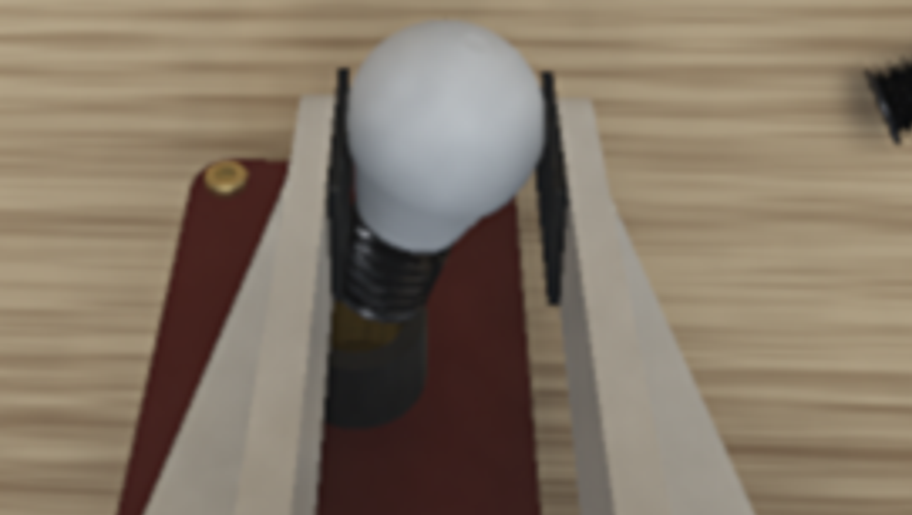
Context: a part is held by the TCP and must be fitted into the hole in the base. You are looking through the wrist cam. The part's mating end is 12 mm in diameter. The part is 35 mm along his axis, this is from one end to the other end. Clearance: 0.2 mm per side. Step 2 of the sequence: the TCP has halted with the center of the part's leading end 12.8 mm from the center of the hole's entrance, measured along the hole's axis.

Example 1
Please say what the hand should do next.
Tilt the part's rear end 17 degrees left, pivoting on its leading end. Move the part 2.7 mm left and 7.6 mm away from the camera. Then slide it straight in.
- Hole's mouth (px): x=356, y=311
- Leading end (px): x=378, y=284
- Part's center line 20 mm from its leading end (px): x=430, y=155
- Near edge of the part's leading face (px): x=379, y=324
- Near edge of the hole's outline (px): x=356, y=352
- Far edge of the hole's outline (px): x=355, y=273
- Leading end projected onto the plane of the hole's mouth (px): x=379, y=361
